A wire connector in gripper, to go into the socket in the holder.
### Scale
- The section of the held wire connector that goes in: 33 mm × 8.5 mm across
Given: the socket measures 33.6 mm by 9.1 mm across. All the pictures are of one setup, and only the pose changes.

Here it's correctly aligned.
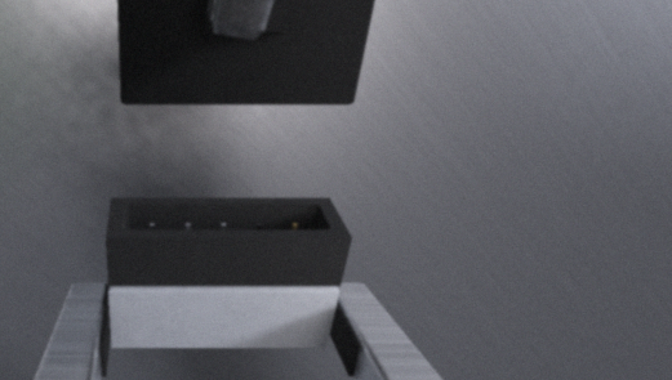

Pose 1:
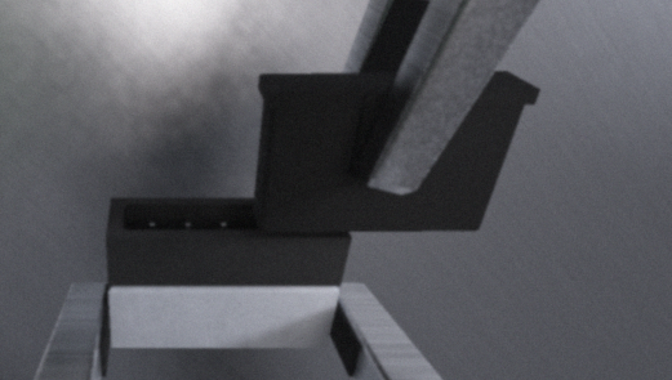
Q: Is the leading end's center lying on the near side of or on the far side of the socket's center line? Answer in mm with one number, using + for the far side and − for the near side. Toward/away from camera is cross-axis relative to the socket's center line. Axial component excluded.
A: 0
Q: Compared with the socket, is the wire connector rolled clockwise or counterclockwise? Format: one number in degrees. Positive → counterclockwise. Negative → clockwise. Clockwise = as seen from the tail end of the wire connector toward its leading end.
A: -0.8
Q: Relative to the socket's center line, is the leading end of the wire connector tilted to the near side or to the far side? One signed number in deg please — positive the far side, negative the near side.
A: 0.3
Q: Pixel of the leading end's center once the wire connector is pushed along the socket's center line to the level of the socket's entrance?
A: (358, 233)
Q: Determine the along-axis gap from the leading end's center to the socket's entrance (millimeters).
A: 3 mm

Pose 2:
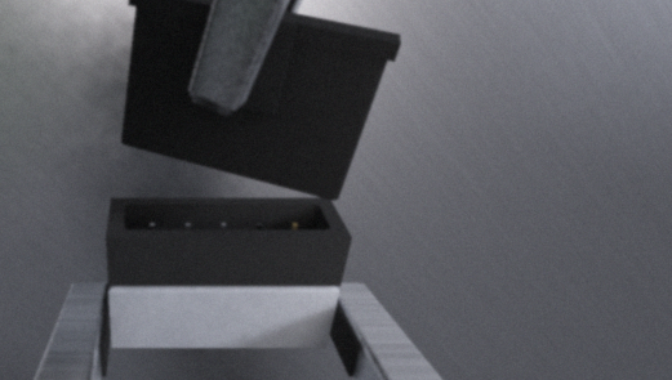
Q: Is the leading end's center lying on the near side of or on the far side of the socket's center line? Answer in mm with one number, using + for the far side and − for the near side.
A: -3
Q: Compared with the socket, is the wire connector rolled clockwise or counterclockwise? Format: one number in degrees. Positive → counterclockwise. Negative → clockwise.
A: -19.7
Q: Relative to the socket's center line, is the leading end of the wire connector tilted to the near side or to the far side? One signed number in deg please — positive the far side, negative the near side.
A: -2.1
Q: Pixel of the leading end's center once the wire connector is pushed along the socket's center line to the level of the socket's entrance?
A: (225, 226)
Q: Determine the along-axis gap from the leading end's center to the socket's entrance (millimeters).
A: 11 mm

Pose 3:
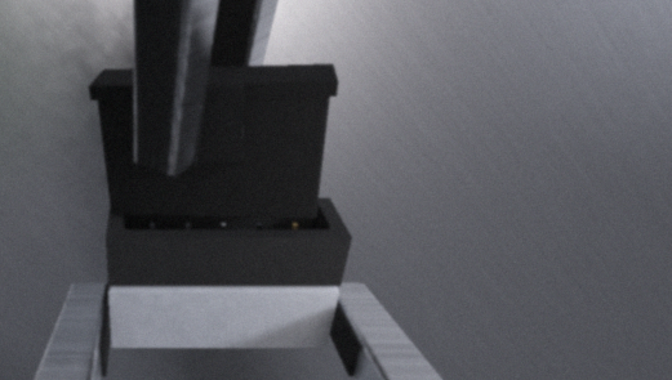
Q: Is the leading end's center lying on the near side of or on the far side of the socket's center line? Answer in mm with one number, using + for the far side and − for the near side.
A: 0
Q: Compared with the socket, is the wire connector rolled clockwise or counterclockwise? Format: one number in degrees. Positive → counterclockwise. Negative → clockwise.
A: -9.9
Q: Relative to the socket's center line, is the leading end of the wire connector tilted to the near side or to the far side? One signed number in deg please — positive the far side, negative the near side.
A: 0.6
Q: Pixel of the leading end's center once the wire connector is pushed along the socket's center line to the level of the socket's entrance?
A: (211, 214)
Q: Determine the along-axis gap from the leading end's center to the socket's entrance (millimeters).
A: 2 mm

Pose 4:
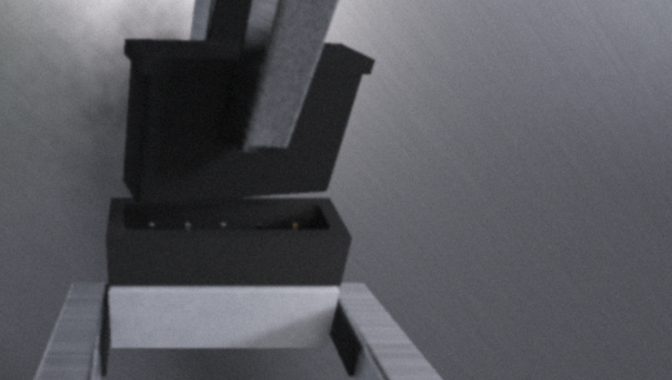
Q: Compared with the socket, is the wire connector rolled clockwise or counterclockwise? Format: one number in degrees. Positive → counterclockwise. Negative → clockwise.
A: 17.7
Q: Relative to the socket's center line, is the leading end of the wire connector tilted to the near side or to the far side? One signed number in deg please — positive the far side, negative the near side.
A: 0.5
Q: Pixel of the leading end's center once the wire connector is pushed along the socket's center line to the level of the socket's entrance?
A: (224, 216)
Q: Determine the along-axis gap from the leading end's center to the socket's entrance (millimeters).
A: 5 mm
